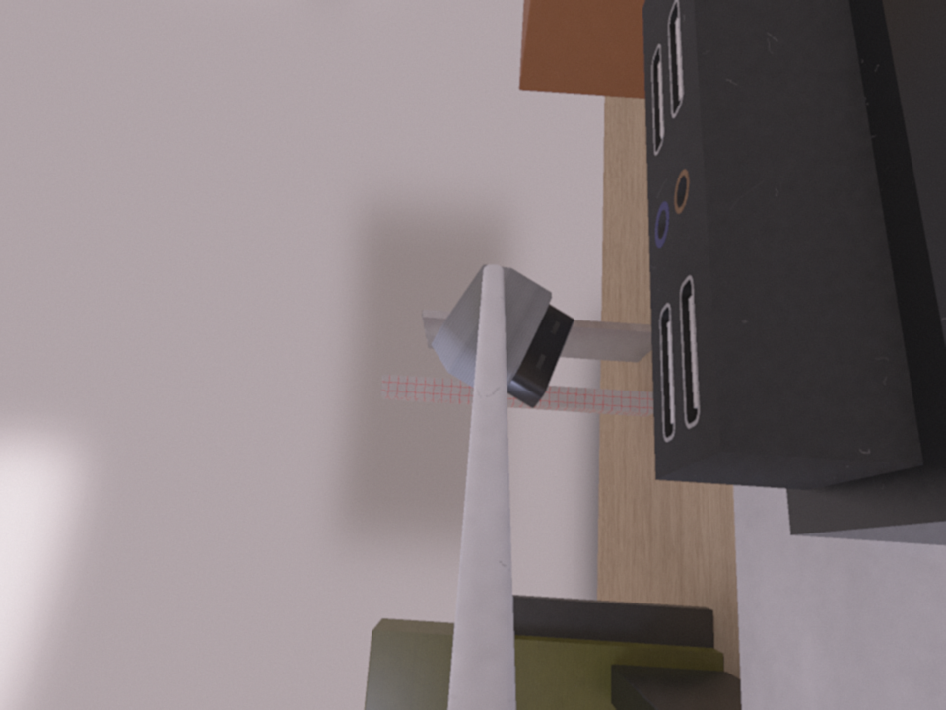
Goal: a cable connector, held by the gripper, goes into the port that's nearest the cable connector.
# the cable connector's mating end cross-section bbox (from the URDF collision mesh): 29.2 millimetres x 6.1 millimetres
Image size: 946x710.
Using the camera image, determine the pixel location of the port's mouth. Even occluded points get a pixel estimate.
(667, 370)
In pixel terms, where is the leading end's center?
(555, 361)
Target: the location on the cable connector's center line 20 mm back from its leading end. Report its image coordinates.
(477, 314)
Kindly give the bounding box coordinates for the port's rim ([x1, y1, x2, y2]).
[661, 307, 673, 436]
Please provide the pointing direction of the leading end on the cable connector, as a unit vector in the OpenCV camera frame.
[0.86, 0.52, 0.02]
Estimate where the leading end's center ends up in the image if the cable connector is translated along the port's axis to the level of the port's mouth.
(669, 368)
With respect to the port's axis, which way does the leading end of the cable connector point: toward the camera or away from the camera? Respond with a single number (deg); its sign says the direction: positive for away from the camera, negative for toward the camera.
1
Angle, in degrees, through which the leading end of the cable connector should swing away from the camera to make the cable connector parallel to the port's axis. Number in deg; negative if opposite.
-1
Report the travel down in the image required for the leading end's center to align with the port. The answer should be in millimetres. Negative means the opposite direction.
0.5
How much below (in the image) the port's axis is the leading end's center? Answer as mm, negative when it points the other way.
-0.5
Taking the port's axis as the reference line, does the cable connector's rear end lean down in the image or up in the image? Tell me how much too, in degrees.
up, 27°
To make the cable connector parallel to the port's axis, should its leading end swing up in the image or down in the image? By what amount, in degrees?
up, 27°
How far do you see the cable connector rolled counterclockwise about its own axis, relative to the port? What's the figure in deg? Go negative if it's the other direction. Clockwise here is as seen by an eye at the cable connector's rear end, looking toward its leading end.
29
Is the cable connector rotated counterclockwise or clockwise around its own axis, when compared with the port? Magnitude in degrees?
counterclockwise, 29°
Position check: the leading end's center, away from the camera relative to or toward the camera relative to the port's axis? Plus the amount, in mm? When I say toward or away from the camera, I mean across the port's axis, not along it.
toward, 1.4 mm
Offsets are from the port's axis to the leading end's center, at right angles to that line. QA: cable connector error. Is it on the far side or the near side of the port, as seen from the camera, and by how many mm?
Near side, 1.4 mm
